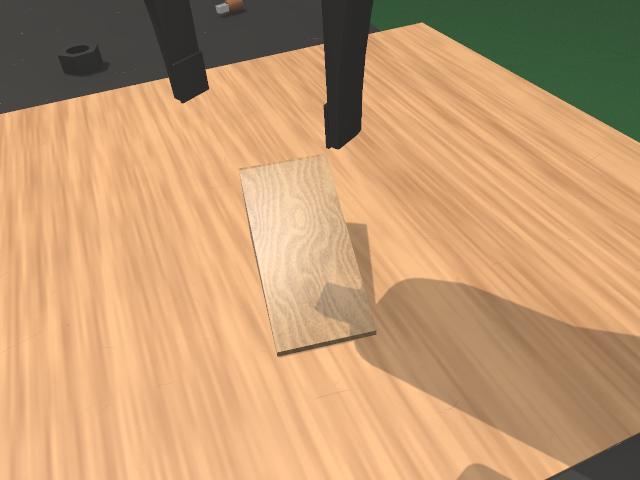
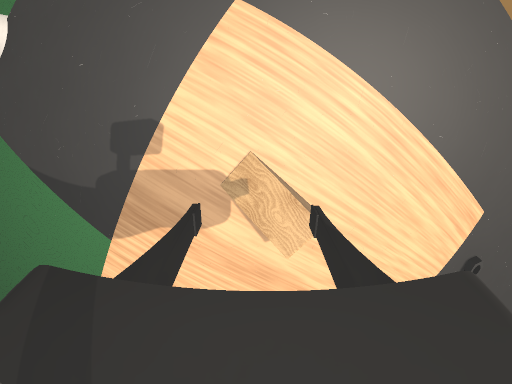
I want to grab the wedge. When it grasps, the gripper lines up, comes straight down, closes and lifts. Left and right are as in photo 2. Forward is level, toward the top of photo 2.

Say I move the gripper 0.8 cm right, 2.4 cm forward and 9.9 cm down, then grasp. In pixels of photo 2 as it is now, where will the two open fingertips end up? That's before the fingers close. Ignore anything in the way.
(230, 145) and (298, 146)

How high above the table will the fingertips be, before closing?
0.9 cm

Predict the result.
The fingers miss it, and close on air.

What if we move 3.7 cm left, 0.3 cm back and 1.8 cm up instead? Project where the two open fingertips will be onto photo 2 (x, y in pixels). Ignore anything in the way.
(132, 229) and (244, 234)

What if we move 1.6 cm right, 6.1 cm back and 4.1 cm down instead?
(237, 259) and (312, 259)

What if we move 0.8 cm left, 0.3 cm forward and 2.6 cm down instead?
(197, 193) and (291, 194)

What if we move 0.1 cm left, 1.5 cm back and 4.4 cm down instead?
(213, 208) and (295, 209)
